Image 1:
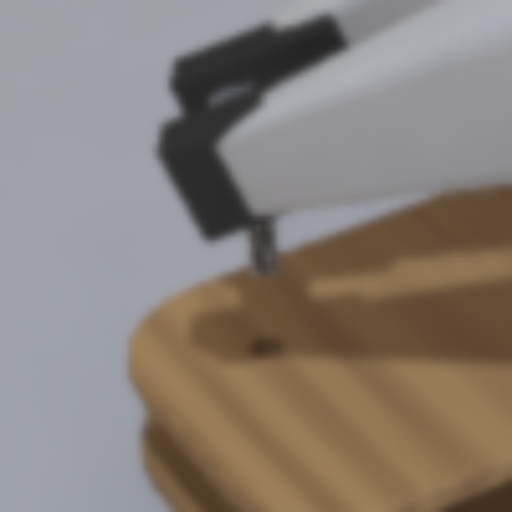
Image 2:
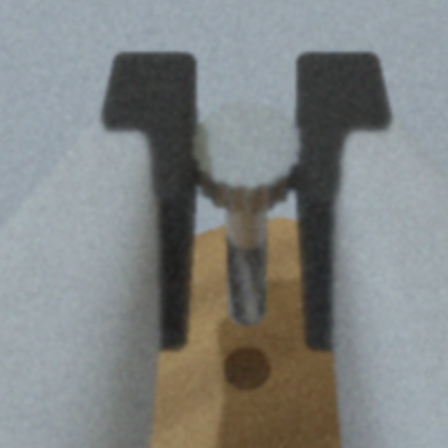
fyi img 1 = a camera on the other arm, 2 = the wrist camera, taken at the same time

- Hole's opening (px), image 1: [266, 347]
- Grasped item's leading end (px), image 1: [265, 269]
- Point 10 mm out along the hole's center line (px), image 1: [256, 263]
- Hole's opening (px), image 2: [247, 367]
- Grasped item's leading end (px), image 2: [246, 309]
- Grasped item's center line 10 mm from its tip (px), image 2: [246, 225]
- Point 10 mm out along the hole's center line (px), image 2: [247, 293]
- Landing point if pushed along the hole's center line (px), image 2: [246, 378]
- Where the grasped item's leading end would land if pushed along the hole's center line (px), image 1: [275, 347]

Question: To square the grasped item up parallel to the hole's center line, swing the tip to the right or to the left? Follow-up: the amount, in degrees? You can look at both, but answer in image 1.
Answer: 0°

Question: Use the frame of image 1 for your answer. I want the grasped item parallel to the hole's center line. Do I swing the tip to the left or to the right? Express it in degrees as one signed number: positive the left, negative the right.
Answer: 0

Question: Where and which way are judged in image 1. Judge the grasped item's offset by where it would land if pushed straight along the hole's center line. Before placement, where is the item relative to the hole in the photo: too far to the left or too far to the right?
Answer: It's too far to the right.

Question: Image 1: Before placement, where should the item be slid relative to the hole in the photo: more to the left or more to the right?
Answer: It should be slid more to the left.

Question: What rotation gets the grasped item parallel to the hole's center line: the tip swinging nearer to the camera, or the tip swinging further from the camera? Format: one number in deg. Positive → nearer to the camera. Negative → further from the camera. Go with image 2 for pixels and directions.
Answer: 0
